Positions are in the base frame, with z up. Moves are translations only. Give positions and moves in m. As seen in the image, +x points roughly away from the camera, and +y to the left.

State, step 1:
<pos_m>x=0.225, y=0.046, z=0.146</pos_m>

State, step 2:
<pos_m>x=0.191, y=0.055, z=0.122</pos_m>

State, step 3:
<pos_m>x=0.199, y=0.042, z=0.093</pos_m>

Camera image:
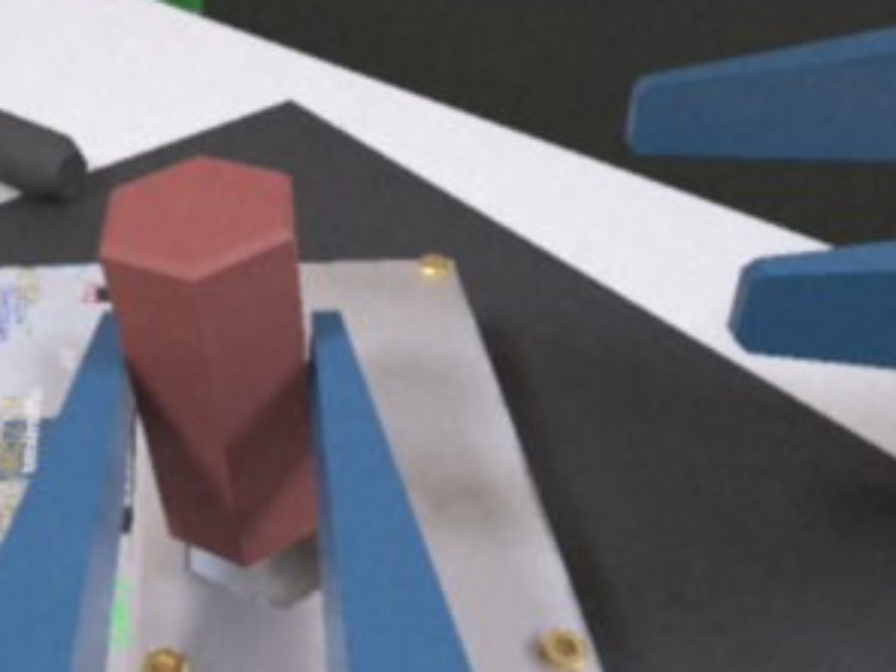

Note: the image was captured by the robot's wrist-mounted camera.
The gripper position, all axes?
x=0.199, y=0.042, z=0.093
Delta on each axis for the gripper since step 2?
x=0.008, y=-0.013, z=-0.029
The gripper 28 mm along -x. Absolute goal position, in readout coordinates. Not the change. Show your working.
Now at x=0.199, y=0.042, z=0.093
Move by x=-0.028, y=0.000, z=0.000
x: 0.199 - 0.028 = 0.171
y: 0.042 + 0.000 = 0.042
z: 0.093 + 0.000 = 0.093
=> x=0.171, y=0.042, z=0.093
